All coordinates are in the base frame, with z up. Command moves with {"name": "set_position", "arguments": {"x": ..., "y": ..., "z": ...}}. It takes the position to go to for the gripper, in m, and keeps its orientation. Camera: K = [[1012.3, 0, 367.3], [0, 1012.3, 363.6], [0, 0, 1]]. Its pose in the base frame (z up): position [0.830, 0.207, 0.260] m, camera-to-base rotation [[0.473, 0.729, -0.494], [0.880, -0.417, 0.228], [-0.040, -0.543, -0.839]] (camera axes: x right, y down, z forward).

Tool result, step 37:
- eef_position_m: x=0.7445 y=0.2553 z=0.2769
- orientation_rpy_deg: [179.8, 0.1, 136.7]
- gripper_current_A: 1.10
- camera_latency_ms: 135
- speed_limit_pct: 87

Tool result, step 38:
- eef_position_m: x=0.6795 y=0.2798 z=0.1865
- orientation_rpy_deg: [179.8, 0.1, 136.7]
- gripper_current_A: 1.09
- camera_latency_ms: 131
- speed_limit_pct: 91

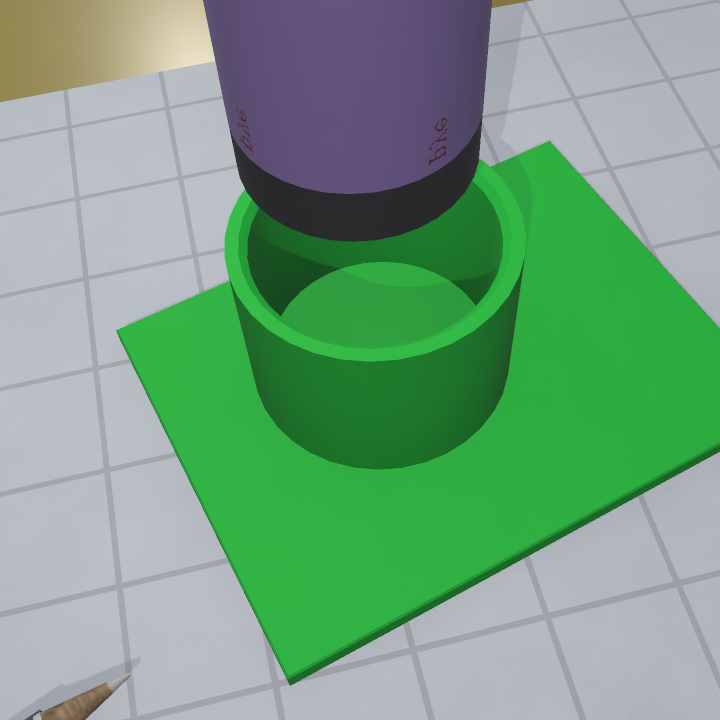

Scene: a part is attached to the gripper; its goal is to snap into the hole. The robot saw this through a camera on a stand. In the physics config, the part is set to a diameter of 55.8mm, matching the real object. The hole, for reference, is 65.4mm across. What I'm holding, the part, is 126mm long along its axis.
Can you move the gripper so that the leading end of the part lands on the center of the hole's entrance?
{"name": "set_position", "arguments": {"x": 0.6813, "y": 0.2820, "z": 0.1579}}
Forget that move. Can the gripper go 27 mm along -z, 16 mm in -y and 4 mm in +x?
{"name": "set_position", "arguments": {"x": 0.6835, "y": 0.2638, "z": 0.1595}}
